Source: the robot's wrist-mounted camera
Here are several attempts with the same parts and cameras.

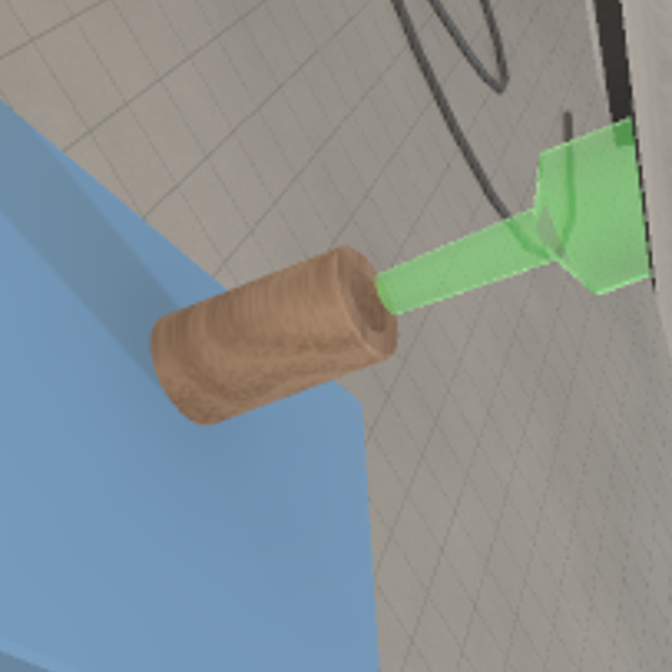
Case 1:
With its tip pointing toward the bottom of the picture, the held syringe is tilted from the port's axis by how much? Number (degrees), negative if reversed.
0

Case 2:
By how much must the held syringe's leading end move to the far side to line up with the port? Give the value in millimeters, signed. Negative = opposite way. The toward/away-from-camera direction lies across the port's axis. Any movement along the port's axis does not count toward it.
0.0

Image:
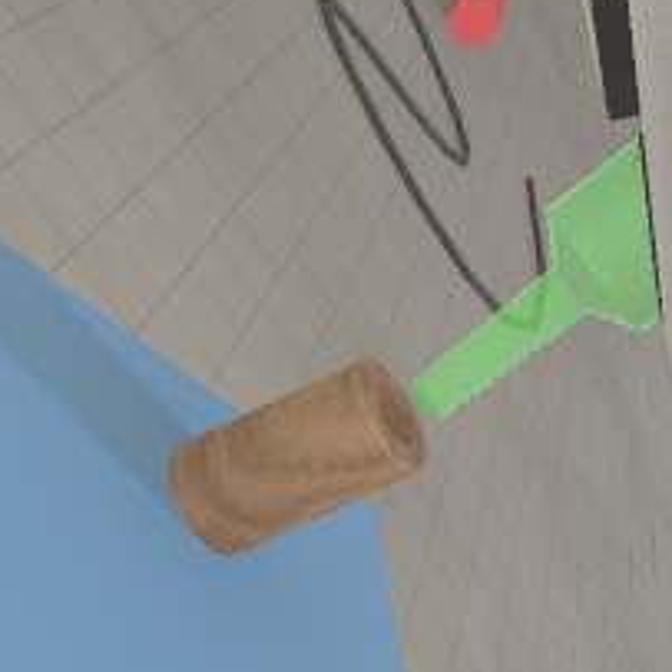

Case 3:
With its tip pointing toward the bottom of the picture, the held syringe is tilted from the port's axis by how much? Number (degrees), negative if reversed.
13

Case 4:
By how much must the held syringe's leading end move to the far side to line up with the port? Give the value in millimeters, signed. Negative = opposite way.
0.1

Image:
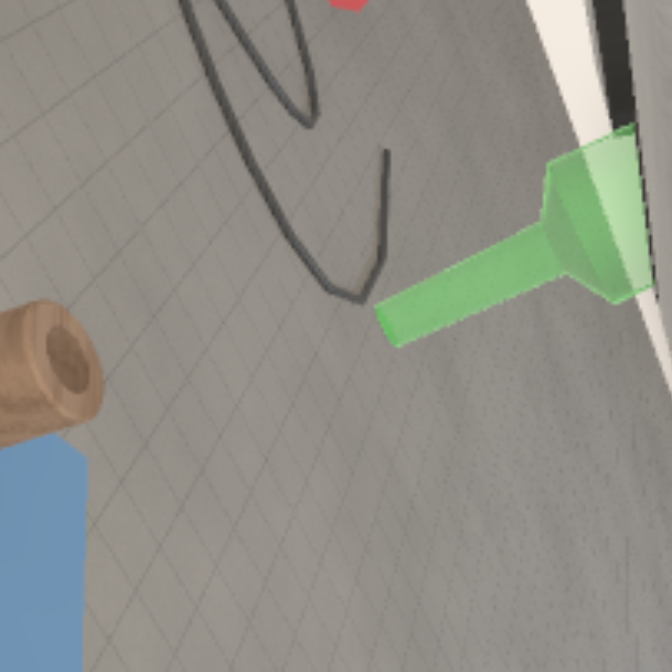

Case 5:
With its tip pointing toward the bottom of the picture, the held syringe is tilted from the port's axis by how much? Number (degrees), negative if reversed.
8

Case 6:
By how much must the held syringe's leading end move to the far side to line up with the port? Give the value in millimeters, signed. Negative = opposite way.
-3.2

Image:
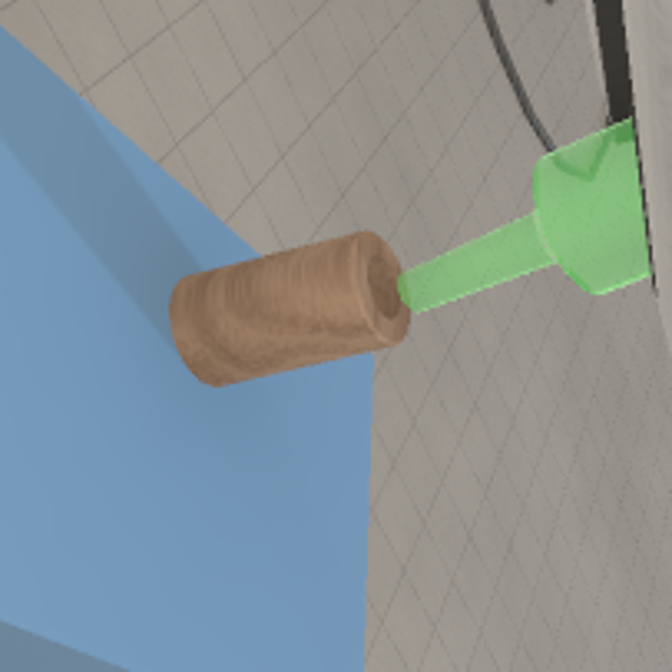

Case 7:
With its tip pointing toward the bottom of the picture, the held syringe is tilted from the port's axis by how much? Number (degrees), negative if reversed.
8

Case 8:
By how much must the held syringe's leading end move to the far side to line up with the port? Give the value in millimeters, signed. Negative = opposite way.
-3.5

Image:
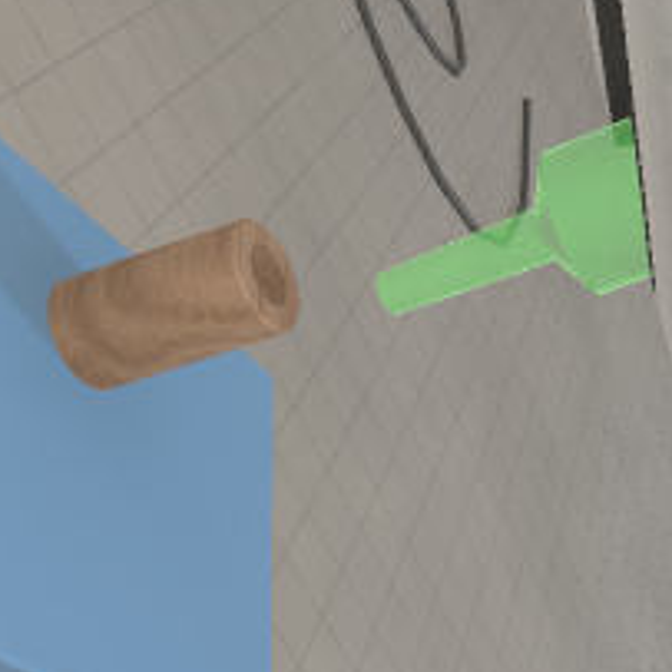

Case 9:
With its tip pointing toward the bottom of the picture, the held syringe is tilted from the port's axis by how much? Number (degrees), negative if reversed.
3

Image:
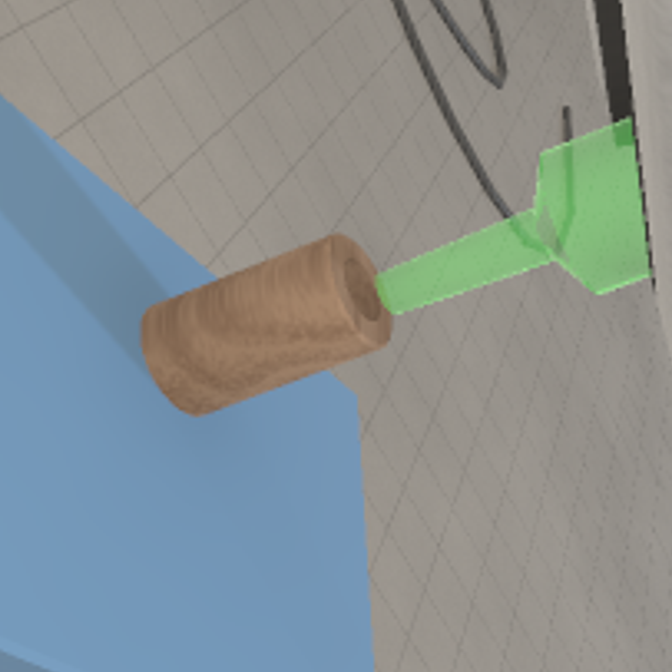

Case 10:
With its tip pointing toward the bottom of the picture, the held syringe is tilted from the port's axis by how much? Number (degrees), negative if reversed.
0

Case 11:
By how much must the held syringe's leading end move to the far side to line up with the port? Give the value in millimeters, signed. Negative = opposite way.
-2.2
